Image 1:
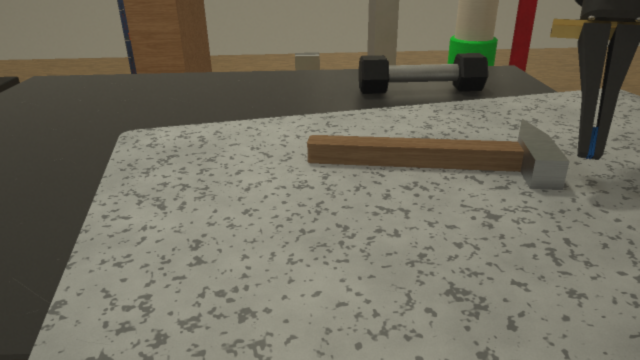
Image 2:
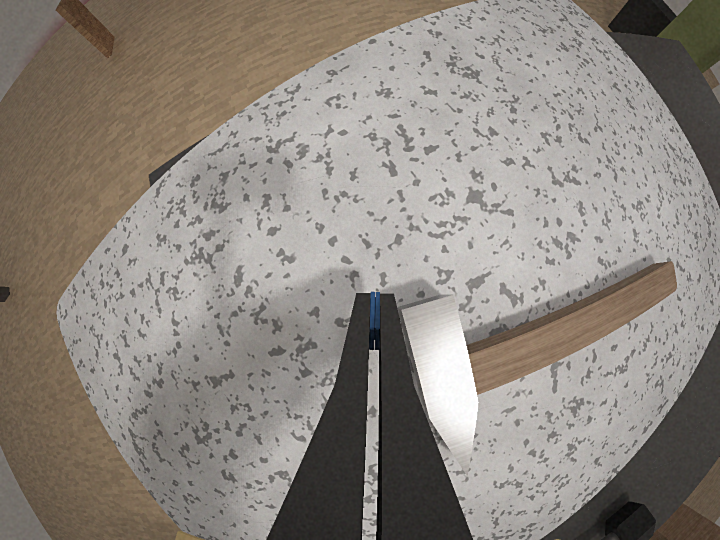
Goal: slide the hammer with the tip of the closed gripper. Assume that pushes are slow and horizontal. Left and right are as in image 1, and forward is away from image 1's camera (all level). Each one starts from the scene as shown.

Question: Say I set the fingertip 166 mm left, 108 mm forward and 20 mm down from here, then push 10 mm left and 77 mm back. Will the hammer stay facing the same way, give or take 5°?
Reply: No.

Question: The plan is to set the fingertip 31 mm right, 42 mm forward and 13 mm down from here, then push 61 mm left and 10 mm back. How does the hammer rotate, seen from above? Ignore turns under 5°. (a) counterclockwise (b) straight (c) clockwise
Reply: c

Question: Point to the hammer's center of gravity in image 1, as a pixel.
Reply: (521, 154)

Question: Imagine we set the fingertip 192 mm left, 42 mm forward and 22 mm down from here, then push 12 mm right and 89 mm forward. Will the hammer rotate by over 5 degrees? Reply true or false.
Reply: true

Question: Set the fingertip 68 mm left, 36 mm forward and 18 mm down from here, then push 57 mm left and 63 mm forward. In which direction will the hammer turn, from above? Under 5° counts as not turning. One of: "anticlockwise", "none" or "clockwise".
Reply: clockwise

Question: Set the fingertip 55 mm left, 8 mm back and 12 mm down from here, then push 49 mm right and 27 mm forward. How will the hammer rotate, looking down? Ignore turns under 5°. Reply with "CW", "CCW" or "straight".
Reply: CCW
